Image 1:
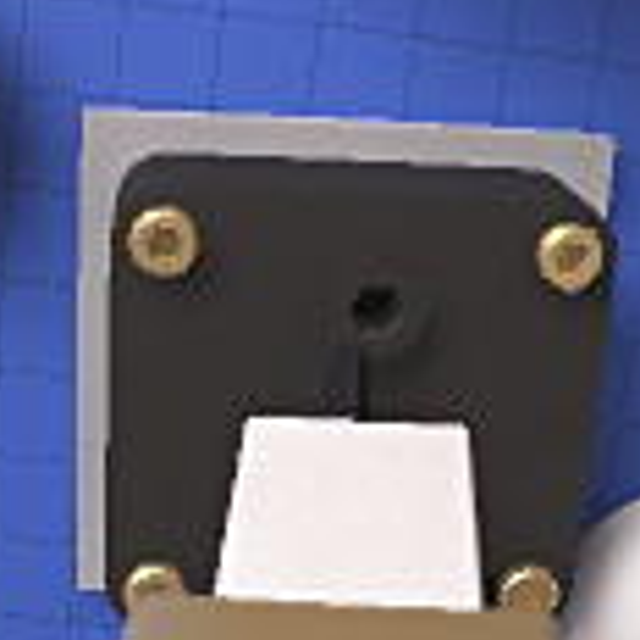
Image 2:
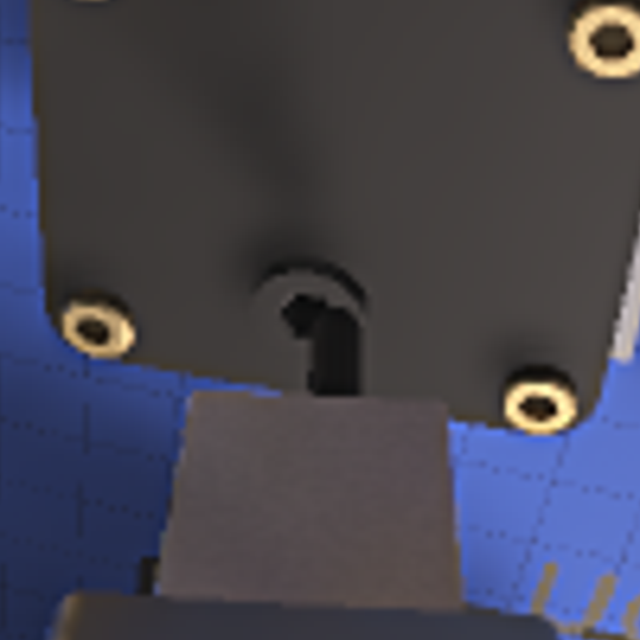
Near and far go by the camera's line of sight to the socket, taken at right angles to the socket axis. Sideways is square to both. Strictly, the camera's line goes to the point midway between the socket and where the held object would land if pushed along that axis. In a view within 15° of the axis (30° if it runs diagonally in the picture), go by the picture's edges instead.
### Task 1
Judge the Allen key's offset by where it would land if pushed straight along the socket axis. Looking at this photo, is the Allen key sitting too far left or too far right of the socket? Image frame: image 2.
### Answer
It's sitting too far right.
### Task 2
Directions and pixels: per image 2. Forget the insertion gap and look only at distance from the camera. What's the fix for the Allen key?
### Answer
Move it away from the camera.
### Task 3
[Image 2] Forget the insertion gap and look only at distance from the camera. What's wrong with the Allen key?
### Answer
Too close to the camera.
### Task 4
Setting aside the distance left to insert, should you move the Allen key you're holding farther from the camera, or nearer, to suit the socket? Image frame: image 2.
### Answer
Farther
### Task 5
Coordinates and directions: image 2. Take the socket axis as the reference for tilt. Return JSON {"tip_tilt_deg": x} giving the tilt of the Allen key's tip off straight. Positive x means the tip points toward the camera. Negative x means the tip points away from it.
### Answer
{"tip_tilt_deg": -13}
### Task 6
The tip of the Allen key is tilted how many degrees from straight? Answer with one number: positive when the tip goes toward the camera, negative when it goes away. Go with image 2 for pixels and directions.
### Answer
-13°
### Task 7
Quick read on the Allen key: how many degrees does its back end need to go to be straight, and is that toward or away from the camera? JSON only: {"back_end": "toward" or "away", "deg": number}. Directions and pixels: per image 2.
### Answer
{"back_end": "away", "deg": 13}
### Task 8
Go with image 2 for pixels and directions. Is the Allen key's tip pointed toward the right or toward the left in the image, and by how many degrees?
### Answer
Toward the left, 6°
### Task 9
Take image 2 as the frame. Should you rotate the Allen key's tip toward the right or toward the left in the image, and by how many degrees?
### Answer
Toward the right, 6°
